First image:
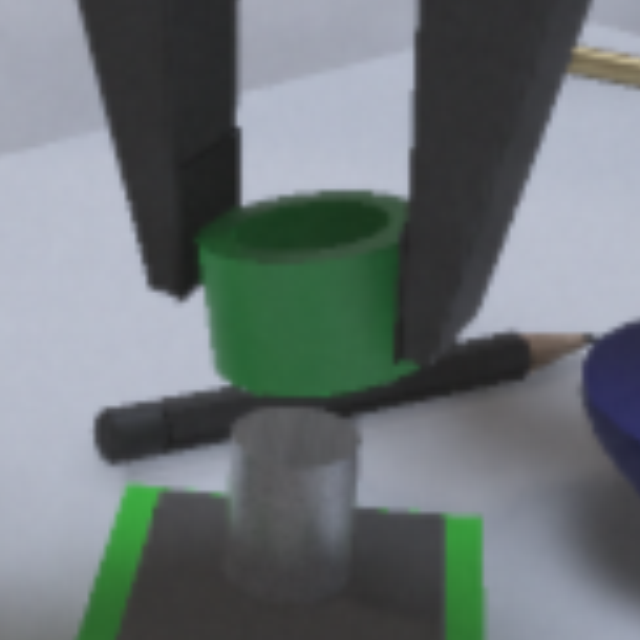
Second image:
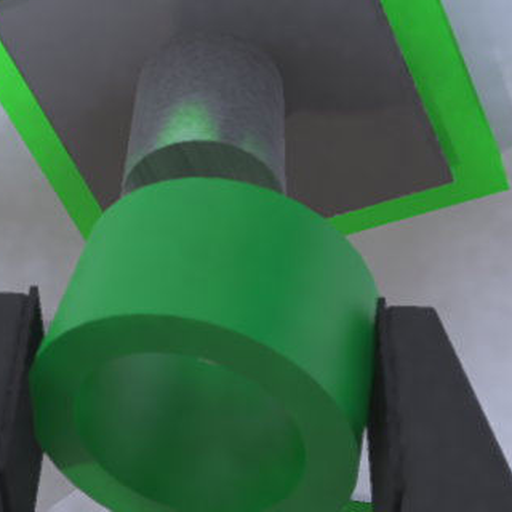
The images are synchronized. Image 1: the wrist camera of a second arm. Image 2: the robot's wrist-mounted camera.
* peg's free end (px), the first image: (296, 435)
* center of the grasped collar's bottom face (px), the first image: (324, 352)
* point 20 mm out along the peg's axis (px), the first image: (307, 302)
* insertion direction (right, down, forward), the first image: [-0.05, 0.95, 0.32]
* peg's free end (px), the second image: (202, 206)
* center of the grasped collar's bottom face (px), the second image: (228, 294)
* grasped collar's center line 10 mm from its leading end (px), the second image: (206, 370)
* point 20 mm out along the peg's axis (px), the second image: (193, 341)
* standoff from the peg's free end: 13 mm
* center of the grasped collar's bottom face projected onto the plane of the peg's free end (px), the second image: (231, 206)
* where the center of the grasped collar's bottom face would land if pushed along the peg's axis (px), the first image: (317, 441)
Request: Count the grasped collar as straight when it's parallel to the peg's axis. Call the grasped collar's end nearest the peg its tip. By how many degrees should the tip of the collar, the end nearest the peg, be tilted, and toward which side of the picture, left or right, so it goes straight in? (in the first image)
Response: 9.8° to the left
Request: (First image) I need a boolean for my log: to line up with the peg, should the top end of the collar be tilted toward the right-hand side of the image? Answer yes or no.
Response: yes
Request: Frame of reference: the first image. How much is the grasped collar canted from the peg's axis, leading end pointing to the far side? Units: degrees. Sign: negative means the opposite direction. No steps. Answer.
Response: -3.0
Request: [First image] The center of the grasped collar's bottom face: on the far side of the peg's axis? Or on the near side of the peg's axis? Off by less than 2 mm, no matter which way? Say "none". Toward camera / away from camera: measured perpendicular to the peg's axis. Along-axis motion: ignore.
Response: none
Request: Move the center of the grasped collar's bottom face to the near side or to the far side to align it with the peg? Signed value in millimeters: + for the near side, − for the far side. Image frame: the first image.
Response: -1
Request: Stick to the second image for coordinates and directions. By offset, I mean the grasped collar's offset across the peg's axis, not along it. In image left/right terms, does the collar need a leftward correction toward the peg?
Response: Yes
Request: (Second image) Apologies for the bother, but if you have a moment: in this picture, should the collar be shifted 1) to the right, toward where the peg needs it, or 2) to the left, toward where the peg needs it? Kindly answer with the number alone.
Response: 2
